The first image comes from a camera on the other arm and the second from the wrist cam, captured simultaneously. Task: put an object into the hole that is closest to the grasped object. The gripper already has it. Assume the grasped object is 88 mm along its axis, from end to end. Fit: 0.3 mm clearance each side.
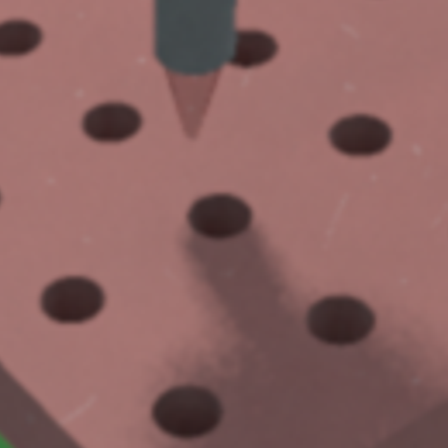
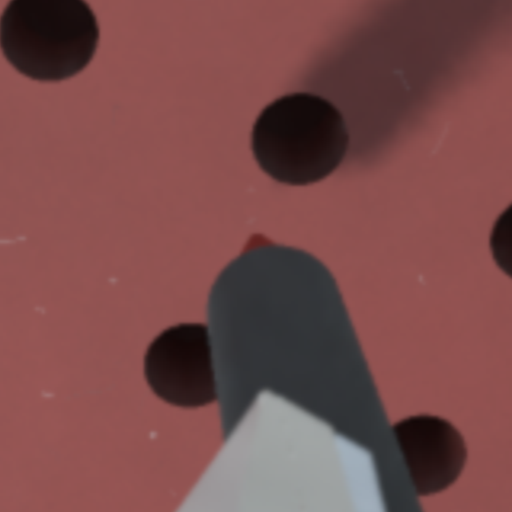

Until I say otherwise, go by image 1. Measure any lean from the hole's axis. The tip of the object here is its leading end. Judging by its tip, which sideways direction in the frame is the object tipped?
Left
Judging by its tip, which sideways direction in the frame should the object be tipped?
Right
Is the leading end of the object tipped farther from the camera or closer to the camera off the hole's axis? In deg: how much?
3 degrees farther
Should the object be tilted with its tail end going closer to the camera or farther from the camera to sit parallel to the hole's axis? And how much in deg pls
3 degrees farther
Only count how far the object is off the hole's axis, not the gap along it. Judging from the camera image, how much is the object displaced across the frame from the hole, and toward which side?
3.9 mm toward the left
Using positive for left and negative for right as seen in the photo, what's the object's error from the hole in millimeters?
+3.9 mm
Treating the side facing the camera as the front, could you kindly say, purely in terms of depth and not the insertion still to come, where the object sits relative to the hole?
Behind it
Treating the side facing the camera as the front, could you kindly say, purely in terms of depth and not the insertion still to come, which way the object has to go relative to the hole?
Toward the front
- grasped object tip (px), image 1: (191, 135)
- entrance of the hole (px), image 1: (219, 215)
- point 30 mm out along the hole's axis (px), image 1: (220, 49)
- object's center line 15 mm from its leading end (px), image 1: (193, 55)
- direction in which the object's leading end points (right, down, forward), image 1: [0.10, 0.58, 0.81]
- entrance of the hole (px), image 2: (299, 139)
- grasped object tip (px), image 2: (257, 242)
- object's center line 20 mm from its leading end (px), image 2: (278, 327)
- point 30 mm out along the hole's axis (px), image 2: (330, 262)
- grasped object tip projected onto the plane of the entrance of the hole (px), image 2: (252, 206)
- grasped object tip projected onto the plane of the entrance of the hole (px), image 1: (192, 181)
